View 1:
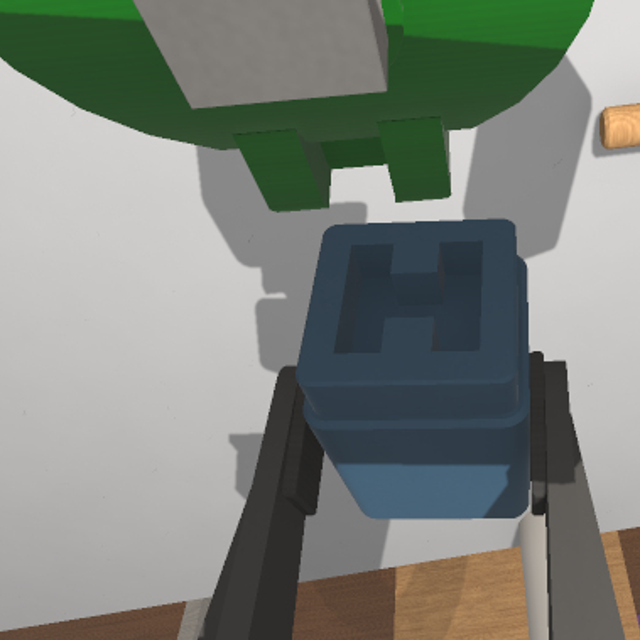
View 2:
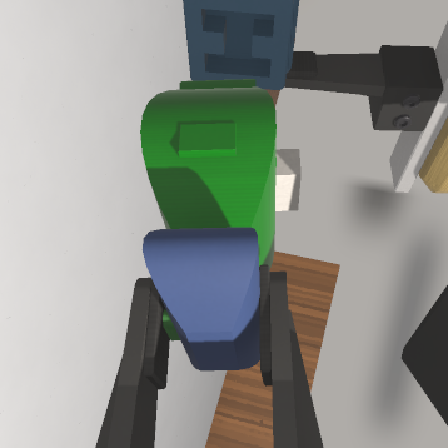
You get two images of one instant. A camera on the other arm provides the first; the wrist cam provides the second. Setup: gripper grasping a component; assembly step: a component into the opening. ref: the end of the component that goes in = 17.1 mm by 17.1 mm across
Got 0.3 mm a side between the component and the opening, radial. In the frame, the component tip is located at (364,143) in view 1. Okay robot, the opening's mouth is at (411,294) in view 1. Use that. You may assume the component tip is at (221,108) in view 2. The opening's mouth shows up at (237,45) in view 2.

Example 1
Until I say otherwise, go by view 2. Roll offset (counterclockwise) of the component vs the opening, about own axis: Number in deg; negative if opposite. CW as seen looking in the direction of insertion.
3.9

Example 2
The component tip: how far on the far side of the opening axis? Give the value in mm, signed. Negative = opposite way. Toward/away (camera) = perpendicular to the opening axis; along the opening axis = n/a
2

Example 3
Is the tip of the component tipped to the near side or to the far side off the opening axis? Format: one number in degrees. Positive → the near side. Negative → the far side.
-1.2

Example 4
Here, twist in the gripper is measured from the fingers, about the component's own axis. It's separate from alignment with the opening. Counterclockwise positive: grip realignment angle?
+2.8°
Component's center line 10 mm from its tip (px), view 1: (339,50)
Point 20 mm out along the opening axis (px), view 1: (380,163)
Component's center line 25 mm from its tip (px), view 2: (219,191)
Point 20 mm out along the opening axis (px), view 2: (230,101)
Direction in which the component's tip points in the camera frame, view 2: [-0.01, -0.90, 0.44]
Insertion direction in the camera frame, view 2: [0.08, -0.90, 0.43]
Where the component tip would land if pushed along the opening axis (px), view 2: (229,50)
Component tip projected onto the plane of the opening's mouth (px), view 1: (400,282)

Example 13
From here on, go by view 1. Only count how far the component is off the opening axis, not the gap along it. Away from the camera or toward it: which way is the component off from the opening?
away

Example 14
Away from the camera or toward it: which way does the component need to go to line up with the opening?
toward
